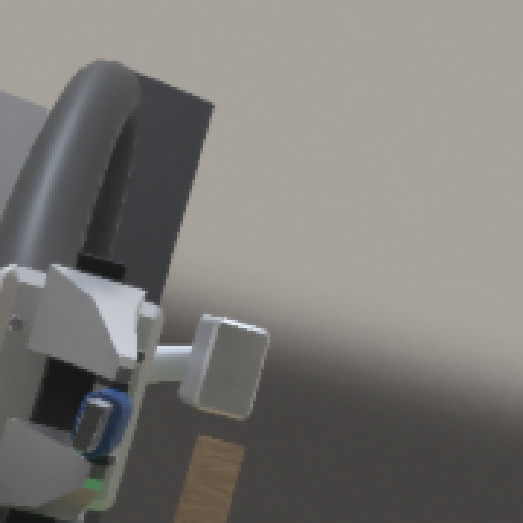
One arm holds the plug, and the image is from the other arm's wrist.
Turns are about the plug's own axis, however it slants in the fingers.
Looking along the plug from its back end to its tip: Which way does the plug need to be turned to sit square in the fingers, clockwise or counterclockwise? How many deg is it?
clockwise, 6.8°
